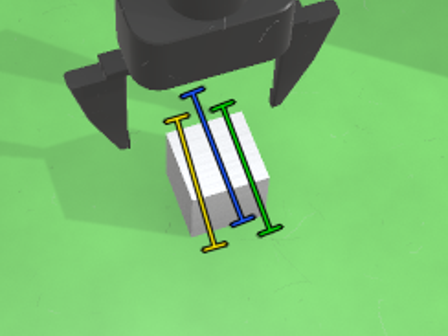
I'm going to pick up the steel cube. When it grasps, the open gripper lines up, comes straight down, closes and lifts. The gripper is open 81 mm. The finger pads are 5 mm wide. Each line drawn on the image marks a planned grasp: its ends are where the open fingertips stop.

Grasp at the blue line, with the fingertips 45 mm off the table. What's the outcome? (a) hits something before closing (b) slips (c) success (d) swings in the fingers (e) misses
e
